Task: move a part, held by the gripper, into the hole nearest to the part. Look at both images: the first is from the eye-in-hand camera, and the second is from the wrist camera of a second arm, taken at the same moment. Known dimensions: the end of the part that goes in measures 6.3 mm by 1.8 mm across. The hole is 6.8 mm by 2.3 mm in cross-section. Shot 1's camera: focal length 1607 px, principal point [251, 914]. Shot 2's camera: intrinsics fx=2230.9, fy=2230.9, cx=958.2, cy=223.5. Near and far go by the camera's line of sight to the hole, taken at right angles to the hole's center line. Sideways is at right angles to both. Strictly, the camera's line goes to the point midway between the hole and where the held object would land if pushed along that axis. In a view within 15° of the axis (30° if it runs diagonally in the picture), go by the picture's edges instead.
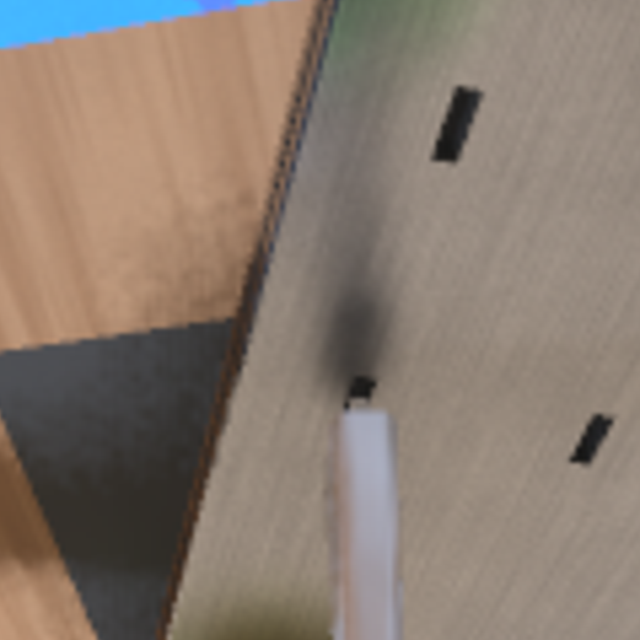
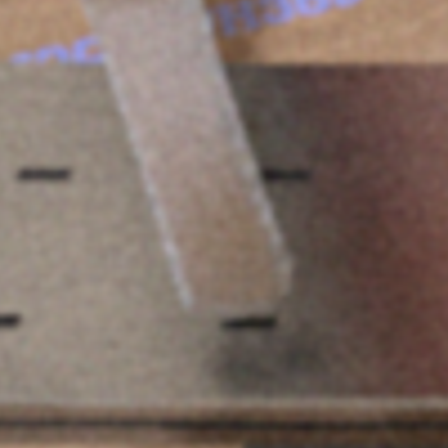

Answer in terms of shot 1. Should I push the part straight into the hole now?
Not yet. Roll the part 11 deg clockwise, as seen from its tail end. Then push it straight in.
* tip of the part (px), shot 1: [357, 420]
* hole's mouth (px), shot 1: [357, 403]
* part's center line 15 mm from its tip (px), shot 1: [363, 538]
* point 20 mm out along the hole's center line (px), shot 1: [364, 562]
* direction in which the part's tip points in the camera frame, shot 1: [0.00, -0.89, 0.46]
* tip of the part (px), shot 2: [246, 311]
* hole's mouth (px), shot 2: [248, 322]
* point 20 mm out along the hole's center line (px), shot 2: [212, 213]
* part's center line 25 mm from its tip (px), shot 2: [199, 172]
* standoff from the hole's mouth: 2.1 mm
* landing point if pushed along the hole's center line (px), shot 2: [249, 322]
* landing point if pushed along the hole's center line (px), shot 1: [357, 404]
